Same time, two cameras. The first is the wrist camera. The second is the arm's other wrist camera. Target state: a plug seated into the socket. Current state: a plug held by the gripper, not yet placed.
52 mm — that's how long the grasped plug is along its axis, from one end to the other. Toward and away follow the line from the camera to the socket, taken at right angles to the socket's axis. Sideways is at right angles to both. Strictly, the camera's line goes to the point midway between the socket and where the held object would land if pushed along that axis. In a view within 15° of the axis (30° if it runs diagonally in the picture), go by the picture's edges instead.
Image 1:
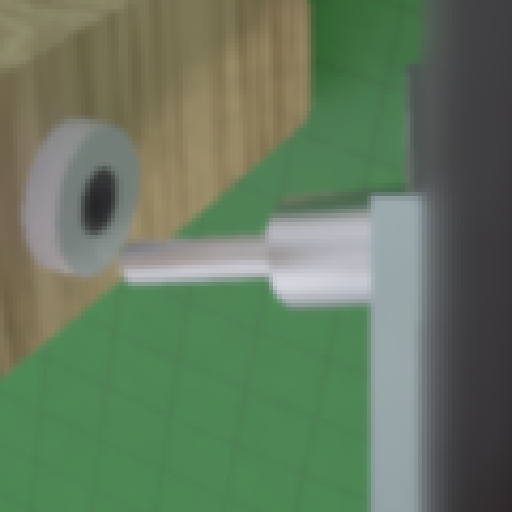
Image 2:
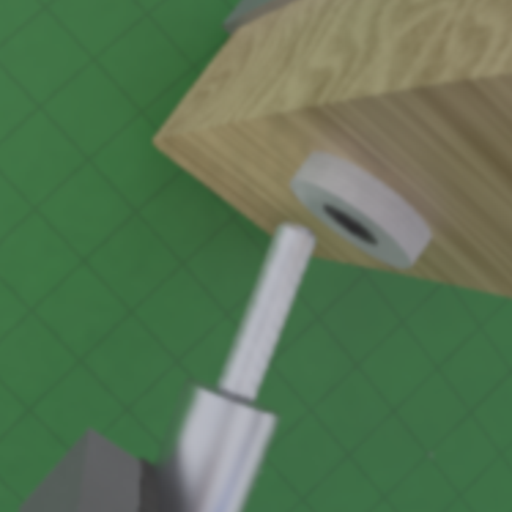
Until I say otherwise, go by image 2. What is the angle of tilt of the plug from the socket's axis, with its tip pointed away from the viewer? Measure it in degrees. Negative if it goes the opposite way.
-6
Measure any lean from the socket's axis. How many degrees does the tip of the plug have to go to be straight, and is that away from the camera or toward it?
6°, away from the camera
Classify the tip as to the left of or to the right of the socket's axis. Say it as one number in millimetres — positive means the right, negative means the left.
-4.0
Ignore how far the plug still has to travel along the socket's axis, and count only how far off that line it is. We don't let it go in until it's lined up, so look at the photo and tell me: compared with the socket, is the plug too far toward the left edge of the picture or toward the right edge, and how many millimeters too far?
Toward the left edge, 4.0 mm
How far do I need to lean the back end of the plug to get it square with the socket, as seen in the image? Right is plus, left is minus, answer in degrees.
-15°
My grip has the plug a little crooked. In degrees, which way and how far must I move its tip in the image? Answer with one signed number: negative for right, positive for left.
-15°
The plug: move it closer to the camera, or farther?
Farther
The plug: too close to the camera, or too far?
Too close
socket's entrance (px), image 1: (99, 201)
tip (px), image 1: (128, 263)
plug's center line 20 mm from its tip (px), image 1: (315, 251)
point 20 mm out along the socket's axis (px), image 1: (290, 242)
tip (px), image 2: (299, 227)
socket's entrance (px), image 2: (350, 224)
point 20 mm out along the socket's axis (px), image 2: (236, 383)
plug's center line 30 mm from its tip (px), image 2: (191, 507)
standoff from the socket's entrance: 4.0 mm
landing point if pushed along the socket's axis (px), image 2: (322, 195)
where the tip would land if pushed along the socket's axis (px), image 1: (92, 254)
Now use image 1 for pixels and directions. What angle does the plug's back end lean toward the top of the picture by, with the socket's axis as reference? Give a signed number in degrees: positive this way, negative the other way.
14
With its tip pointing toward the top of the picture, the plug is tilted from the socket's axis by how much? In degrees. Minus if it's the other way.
-14
